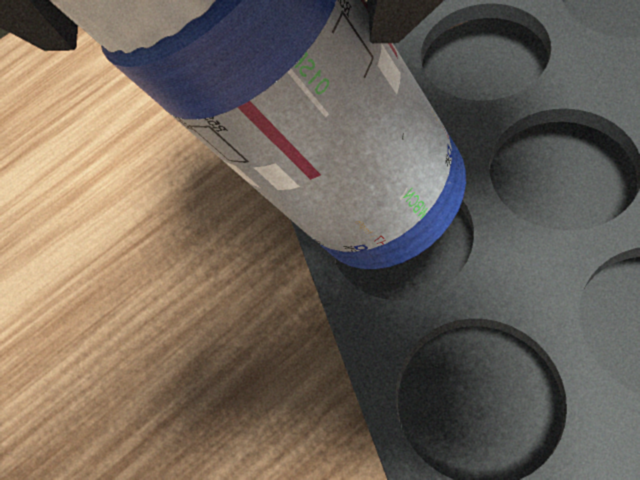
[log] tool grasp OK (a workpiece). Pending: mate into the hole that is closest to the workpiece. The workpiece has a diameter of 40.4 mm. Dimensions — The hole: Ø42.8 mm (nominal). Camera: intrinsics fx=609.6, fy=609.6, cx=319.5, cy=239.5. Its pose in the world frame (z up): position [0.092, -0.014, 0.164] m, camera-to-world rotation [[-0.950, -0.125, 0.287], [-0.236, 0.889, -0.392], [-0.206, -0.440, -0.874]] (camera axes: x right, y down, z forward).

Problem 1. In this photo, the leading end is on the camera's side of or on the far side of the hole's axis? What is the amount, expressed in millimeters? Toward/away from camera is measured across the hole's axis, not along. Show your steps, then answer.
Leading end at [390, 198], hole at [400, 233]
Gap along the axis ≈ 31.1 mm
Pushed straight in, it lands at [401, 251]
Its miss has a component of 18.0 px towards the camera
Scale that way ≈ 3.02 px/mm
Offset = 18.0 / 3.02 = 6.0 mm
=> 6.0 mm to the camera's side

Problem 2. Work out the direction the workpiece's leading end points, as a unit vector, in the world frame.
[-0.33, -0.01, -0.94]

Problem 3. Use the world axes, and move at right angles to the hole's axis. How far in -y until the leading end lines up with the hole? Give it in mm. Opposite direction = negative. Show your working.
Move right ≈ 0.8 mm, along [-0.93, -0.36, 0.00]
Move away from the camera ≈ 6.0 mm, along [0.36, -0.93, 0.00]
y: 0.8 × -0.36 + 6.0 × -0.93 = -5.9 mm
=> 5.9

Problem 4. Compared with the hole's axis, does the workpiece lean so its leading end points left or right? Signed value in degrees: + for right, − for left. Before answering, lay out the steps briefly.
Leading end at [390, 198]
50 mm back along its center line: [277, 67]
If it were straight, that would be at [360, 59]
The difference has a component of 84.8 px left
At about 5.42 px/mm, that's 84.8 / 5.42 = 15.6 mm
Its tail end leans asin(15.6 / 50) = 18° that way, so its leading end points right
=> 18

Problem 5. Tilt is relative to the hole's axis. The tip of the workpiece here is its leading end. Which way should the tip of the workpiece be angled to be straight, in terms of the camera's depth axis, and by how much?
Away from the camera, 7°

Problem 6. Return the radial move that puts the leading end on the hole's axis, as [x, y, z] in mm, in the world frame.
[1.3, -5.9, 0.0]

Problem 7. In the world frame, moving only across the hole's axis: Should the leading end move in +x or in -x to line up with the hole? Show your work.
Move right ≈ 0.8 mm, along [-0.93, -0.36, 0.00]
Move away from the camera ≈ 6.0 mm, along [0.36, -0.93, 0.00]
x: 0.8 × -0.93 + 6.0 × 0.36 = 1.4 mm
=> +x

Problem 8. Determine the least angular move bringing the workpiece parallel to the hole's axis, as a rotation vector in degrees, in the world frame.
[0, -19, 0]

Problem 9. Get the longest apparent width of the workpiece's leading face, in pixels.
146

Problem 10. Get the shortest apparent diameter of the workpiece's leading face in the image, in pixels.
109

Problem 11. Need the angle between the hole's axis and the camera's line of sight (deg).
27

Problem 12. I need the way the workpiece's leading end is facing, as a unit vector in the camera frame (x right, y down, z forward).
[0.51, 0.45, 0.73]

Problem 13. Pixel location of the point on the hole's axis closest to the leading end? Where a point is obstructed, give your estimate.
[389, 178]
